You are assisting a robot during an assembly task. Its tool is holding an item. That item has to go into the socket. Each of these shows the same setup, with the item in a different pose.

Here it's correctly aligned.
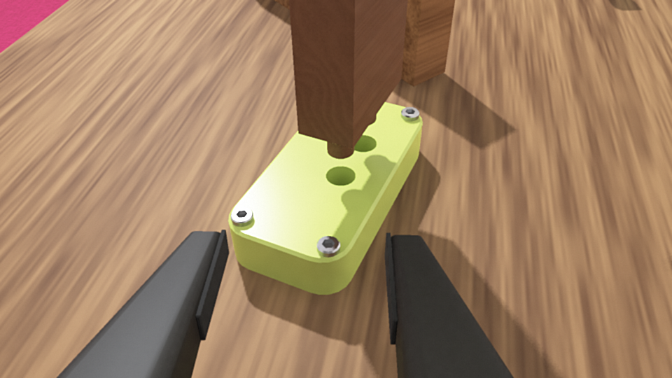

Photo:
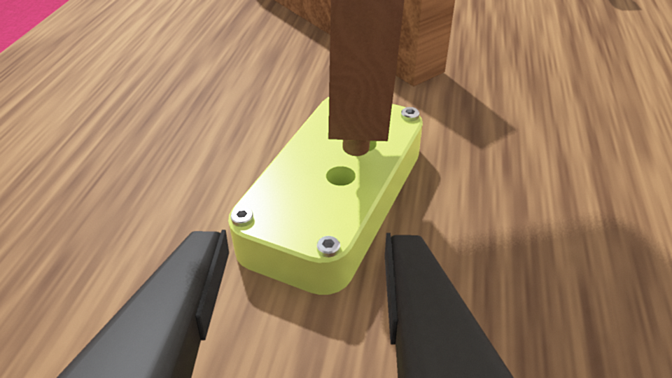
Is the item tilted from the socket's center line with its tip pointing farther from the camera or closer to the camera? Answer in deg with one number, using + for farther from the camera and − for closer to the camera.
0
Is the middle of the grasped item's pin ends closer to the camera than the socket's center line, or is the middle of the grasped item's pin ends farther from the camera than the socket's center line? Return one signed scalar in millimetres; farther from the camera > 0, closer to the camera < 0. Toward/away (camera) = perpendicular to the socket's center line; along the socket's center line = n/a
+2.7
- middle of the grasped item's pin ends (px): (355, 131)
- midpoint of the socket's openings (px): (352, 159)
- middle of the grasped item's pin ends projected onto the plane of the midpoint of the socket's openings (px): (355, 153)

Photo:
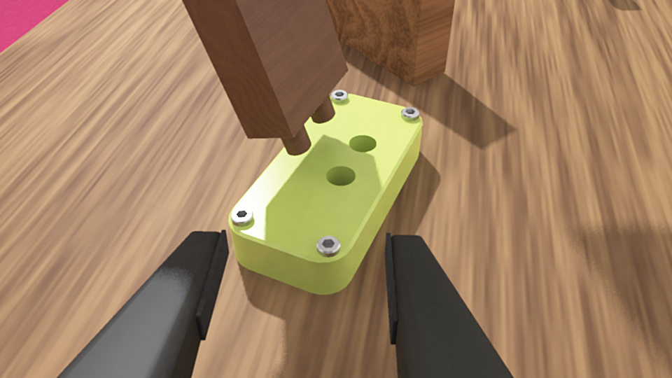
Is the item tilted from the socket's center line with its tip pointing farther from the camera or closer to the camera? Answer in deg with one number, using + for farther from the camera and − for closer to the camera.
-8
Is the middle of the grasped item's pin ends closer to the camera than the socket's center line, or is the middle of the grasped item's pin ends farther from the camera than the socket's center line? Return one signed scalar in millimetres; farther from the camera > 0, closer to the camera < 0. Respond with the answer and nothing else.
+5.8
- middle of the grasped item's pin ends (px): (312, 133)
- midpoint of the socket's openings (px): (352, 159)
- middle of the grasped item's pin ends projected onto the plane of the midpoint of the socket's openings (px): (313, 148)

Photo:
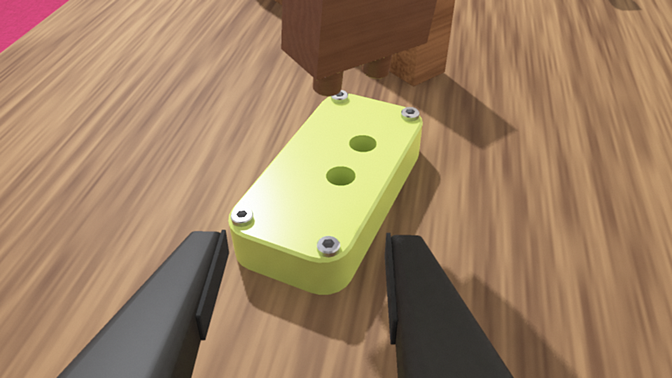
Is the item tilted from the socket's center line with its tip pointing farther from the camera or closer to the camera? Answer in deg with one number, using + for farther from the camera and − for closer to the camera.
+2
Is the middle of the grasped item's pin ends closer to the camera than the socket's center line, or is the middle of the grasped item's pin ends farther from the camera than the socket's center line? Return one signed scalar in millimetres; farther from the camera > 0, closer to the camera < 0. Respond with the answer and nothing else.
+2.2
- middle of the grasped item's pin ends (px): (351, 80)
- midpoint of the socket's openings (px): (352, 159)
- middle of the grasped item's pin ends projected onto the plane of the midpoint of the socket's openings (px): (350, 154)

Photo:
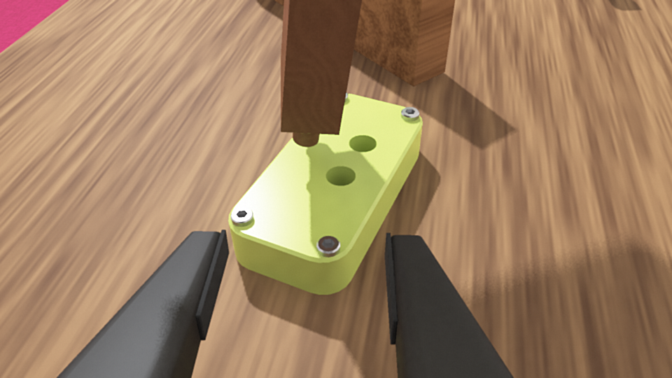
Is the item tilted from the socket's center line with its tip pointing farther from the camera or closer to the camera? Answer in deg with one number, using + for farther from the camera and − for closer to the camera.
+3
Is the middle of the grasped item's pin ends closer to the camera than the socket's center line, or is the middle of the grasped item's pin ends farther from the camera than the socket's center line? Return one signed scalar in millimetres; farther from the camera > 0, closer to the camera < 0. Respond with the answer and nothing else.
+7.3
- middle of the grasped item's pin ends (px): (304, 121)
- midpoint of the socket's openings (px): (352, 159)
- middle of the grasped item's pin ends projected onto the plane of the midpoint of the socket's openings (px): (306, 146)

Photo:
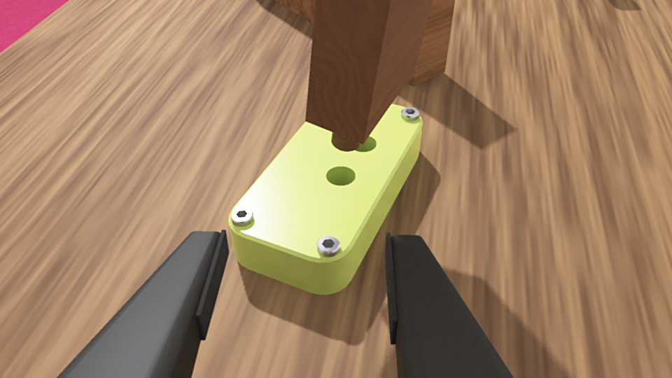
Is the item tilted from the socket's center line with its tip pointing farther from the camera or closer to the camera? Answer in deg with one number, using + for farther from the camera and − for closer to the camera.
+3
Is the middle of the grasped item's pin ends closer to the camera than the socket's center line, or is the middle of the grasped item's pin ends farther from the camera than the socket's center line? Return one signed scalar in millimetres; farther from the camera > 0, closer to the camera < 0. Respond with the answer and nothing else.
-6.1
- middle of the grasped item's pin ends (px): (358, 126)
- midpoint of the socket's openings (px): (352, 159)
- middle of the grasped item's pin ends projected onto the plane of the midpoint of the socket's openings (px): (357, 171)

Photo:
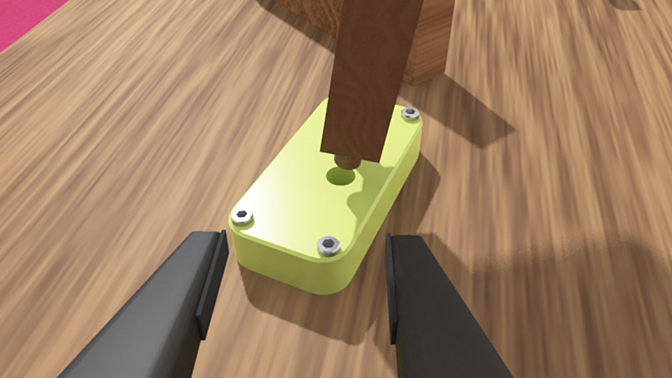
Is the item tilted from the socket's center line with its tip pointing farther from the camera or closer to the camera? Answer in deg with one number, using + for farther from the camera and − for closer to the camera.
+4
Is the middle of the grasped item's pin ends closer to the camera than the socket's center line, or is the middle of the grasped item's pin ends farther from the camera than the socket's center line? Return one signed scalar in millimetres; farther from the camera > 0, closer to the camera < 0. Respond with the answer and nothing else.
-1.9
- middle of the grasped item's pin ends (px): (350, 142)
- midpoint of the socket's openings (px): (352, 159)
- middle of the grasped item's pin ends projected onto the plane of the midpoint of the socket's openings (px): (349, 162)

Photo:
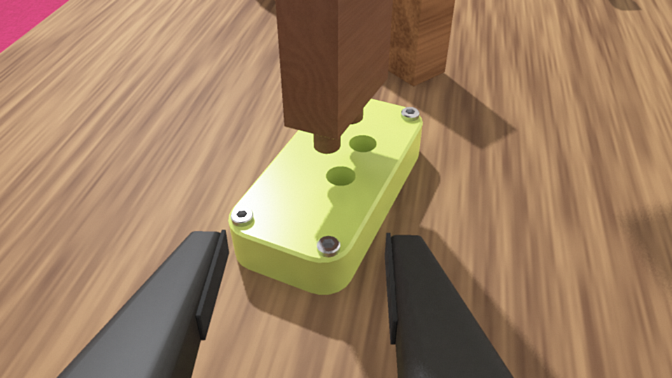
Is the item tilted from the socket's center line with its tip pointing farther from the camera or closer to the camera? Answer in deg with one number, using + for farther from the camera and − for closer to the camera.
-3
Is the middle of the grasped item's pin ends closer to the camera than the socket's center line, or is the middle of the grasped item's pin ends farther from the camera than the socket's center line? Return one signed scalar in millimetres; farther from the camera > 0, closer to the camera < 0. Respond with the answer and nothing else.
+1.9
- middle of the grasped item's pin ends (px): (339, 132)
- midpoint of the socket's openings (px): (352, 159)
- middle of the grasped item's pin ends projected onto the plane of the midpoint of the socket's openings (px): (339, 155)
